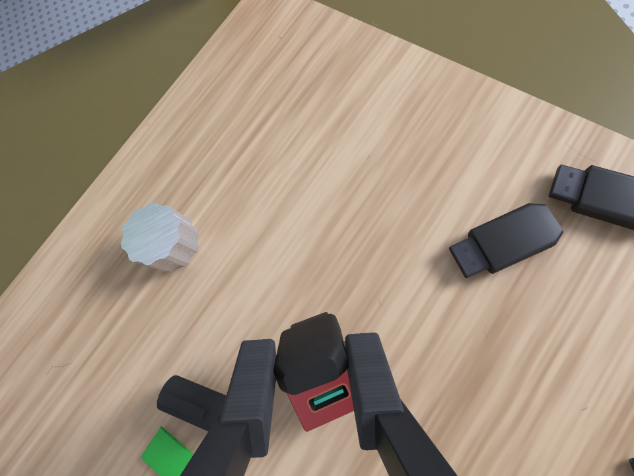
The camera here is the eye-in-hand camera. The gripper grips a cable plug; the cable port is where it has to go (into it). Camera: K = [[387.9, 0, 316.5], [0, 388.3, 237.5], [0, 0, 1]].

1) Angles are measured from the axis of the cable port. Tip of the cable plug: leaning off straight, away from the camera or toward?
Toward
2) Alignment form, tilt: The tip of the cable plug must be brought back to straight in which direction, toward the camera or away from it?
The tip must be brought back 4° away from the camera.
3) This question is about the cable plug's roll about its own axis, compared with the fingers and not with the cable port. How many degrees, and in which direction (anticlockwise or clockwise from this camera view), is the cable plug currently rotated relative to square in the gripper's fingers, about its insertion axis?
18°, anticlockwise
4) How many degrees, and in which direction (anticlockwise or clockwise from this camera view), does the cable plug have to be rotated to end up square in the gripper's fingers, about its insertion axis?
18°, clockwise
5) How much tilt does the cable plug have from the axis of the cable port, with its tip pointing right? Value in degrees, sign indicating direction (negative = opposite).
-3
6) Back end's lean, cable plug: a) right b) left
a
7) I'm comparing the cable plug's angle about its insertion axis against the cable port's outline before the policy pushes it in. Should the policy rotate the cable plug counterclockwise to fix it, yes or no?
Yes.
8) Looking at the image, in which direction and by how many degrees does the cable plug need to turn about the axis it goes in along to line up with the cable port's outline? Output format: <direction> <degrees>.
counterclockwise 4
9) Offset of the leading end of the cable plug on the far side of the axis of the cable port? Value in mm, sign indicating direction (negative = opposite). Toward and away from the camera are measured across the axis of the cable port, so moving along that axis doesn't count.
-30.3
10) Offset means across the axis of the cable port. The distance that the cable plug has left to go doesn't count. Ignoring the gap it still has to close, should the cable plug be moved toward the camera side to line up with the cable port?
No
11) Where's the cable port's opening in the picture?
(328, 398)
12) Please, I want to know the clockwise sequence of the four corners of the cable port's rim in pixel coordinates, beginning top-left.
(307, 400), (344, 384), (349, 395), (313, 412)
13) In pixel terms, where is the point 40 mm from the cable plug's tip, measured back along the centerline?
(311, 366)
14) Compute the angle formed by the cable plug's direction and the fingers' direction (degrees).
11°
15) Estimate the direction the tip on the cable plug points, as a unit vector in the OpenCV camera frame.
[-0.02, -0.10, 0.99]
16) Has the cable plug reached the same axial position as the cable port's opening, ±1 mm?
Yes
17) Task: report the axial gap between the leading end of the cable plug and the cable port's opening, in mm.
0.5 mm
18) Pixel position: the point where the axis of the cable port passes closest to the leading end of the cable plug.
(328, 398)
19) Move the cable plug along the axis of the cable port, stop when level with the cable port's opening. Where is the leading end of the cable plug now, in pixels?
(310, 323)
